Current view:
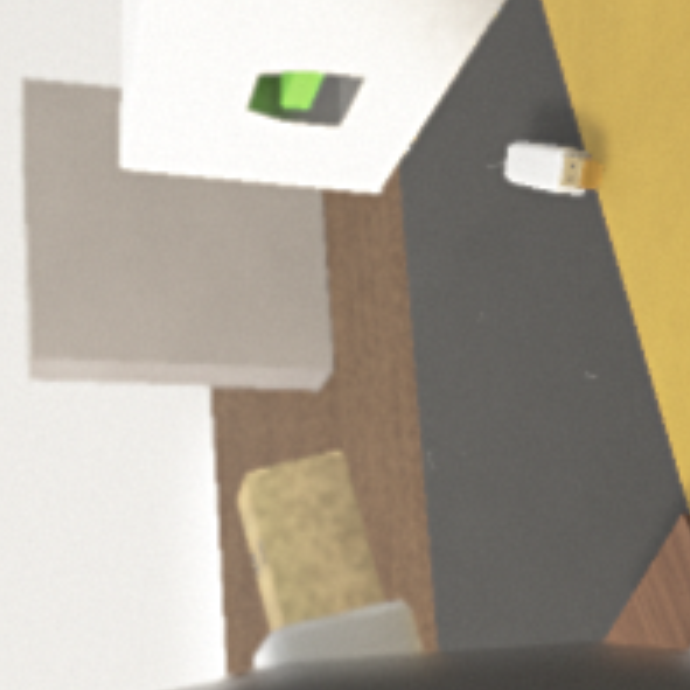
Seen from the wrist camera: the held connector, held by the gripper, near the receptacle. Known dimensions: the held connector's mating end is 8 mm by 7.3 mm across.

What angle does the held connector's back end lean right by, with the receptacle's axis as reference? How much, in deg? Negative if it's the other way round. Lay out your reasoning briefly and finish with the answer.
Leading end at (286, 476)
10 mm back along its center line: (320, 602)
If it were straight, that would be at (286, 608)
The difference has a component of 34.2 px right
At about 13.35 px/mm, that's 34.2 / 13.35 = 2.6 mm
Its back end leans asin(2.6 / 10) = 15° that way, so its leading end points left
Answer: +15
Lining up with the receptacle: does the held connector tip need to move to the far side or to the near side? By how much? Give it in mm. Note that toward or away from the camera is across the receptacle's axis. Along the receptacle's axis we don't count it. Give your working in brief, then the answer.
Leading end at (286, 476), receptacle at (302, 98)
Gap along the axis ≈ 29.7 mm
Pushed straight in, it lands at (289, 92)
Its miss has a component of 5.8 px to the near side
Scale that way ≈ 6.26 px/mm
Offset = 5.8 / 6.26 = 0.9 mm
Answer: 0.9 mm to the far side
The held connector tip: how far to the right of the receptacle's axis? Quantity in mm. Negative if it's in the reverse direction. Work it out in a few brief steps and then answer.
Leading end at (286, 476), receptacle at (302, 98)
Gap along the axis ≈ 29.7 mm
Pushed straight in, it lands at (289, 92)
Its miss has a component of 13.6 px left
Scale that way ≈ 12.97 px/mm
Offset = 13.6 / 12.97 = 1.0 mm
Answer: -1.0
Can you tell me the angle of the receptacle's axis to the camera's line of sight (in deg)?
64
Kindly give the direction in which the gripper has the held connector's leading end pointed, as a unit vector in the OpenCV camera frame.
[-0.25, -0.96, 0.14]
